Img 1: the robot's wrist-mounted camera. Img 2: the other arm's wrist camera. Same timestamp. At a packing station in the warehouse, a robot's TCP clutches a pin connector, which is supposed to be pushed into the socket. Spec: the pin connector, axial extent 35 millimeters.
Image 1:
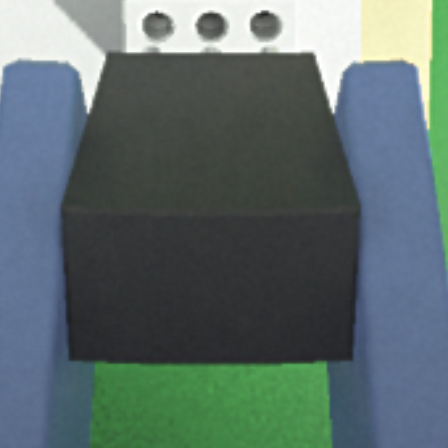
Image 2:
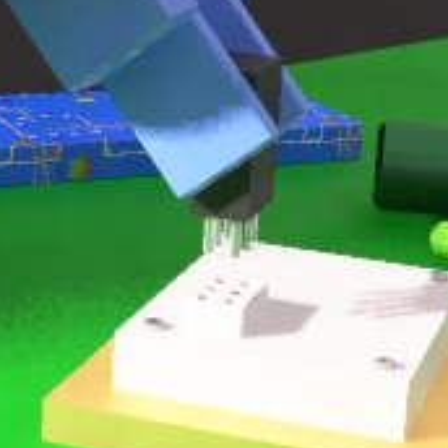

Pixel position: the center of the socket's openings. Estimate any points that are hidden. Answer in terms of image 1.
(210, 50)
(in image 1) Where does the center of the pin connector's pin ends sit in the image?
(210, 83)
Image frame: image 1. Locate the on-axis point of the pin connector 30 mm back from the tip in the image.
(210, 249)
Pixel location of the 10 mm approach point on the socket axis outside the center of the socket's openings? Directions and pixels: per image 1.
(210, 87)
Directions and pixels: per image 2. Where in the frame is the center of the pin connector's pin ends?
(230, 246)
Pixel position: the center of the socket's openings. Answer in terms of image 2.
(227, 290)
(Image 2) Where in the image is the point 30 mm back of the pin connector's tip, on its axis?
(239, 89)
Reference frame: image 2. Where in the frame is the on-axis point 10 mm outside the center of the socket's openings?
(230, 240)
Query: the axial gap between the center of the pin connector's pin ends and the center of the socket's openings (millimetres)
8.8 mm
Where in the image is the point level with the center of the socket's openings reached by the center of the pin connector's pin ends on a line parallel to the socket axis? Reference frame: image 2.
(227, 290)
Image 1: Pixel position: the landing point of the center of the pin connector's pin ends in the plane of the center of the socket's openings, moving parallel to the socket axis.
(210, 51)
